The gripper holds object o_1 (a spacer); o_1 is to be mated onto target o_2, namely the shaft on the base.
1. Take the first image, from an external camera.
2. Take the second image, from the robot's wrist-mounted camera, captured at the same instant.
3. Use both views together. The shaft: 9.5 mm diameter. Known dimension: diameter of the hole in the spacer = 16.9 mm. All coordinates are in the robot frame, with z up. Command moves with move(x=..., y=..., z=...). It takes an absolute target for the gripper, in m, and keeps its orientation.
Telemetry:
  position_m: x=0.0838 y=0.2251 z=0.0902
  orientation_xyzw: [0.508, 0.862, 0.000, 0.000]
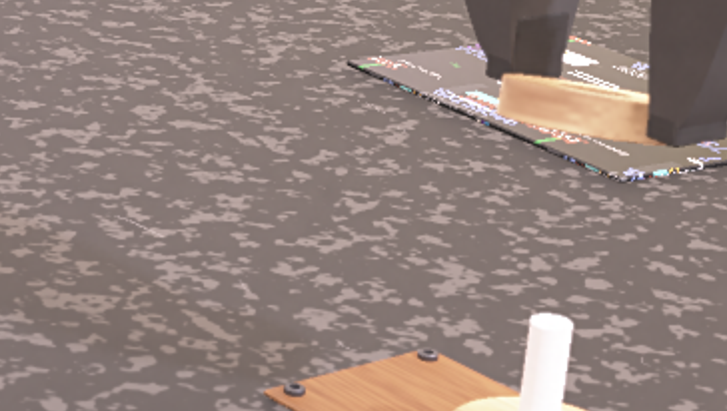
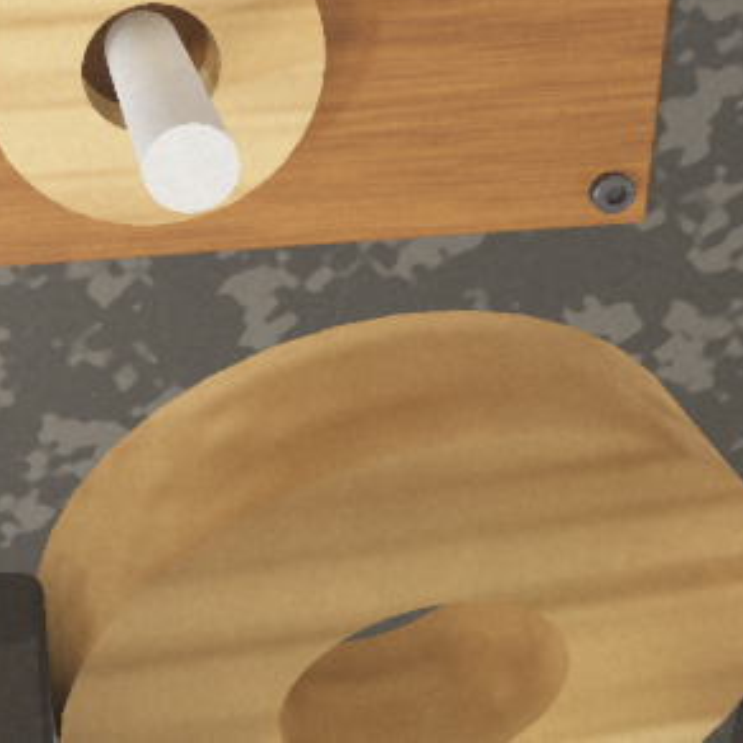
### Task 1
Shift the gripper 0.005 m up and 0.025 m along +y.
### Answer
move(x=0.0838, y=0.2501, z=0.0952)
